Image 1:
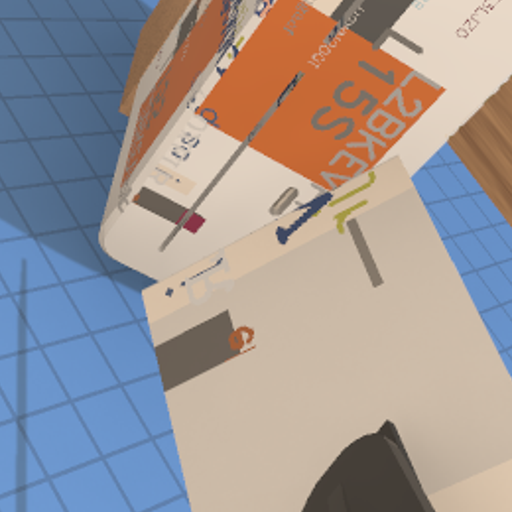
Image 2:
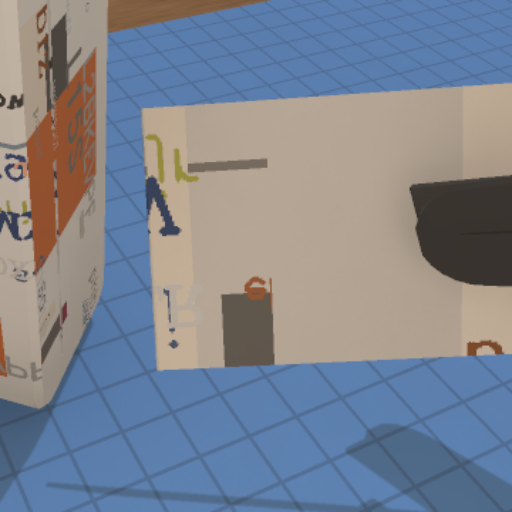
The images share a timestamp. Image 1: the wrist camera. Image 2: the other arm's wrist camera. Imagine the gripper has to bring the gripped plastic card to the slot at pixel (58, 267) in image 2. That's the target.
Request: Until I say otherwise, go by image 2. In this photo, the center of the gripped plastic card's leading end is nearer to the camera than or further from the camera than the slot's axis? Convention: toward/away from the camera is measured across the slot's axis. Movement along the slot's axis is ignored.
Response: further
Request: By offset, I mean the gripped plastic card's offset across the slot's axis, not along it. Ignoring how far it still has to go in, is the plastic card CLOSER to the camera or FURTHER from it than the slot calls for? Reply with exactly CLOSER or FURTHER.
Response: FURTHER
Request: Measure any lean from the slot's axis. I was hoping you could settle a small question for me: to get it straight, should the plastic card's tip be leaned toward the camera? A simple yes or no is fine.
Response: No
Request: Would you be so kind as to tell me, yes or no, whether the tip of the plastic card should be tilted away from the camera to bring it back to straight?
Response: Yes
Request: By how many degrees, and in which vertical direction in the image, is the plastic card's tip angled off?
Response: 16.5° down
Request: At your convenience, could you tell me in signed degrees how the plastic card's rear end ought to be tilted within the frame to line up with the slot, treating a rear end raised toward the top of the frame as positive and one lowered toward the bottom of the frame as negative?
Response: -16.5°
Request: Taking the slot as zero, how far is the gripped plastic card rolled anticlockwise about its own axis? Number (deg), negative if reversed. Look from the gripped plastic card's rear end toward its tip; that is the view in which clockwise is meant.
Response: -31.1
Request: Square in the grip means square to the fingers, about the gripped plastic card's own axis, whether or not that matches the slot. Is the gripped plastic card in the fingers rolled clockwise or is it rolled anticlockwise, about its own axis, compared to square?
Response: clockwise
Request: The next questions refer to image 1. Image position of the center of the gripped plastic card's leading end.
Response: [265, 225]
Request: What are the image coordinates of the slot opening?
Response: [224, 169]
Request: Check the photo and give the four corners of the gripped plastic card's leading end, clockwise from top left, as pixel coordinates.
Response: [147, 287], [390, 157], [392, 160], [149, 289]
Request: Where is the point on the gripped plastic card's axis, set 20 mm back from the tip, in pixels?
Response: [294, 306]
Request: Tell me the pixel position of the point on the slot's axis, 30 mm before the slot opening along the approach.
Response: [208, 276]
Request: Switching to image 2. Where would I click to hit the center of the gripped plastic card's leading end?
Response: [148, 242]
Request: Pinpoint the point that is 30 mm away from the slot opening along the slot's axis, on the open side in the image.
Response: [200, 302]
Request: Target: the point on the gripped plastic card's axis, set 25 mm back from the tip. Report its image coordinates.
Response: [272, 235]
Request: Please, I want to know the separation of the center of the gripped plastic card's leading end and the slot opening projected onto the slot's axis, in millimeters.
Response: 16.9
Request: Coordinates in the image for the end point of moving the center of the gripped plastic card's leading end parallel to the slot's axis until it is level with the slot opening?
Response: [70, 224]
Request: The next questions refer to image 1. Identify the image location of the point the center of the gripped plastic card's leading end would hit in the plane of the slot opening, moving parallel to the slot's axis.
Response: [271, 168]
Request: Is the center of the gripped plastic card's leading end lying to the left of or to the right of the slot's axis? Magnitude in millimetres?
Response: 9.2 mm right
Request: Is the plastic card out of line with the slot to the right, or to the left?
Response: right
